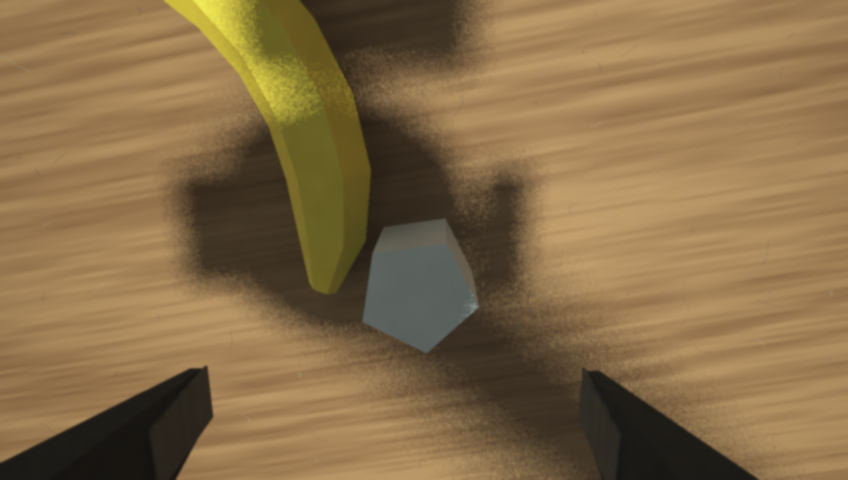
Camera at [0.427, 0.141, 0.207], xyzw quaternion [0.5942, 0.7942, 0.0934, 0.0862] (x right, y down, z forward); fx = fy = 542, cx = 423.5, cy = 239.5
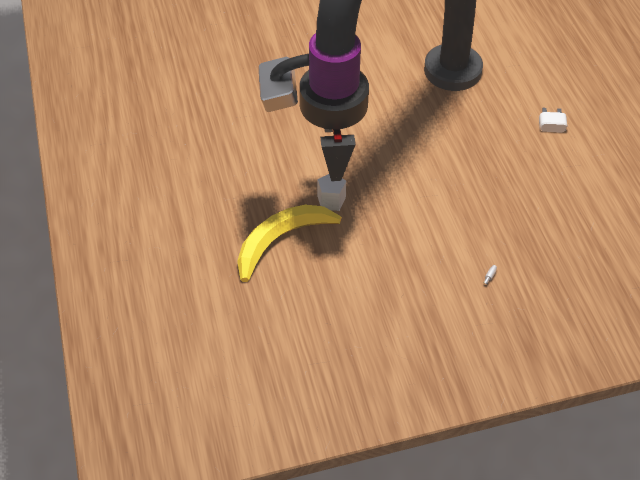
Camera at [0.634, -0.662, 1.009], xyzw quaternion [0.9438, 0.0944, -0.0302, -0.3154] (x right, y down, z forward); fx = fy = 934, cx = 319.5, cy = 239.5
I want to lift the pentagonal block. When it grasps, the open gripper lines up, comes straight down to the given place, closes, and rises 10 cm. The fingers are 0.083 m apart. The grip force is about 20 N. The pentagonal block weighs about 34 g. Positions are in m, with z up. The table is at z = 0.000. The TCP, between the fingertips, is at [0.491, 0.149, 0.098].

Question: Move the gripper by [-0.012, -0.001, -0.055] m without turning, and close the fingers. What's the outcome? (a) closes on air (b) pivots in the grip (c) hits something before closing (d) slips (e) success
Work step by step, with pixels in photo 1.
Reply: Open fingertips: [285, 267] and [546, 268]
Their height above the table: 0.042 m
Way in: clear.
Between the pads: nothing. They close 0.005 m short of it.
Answer: a
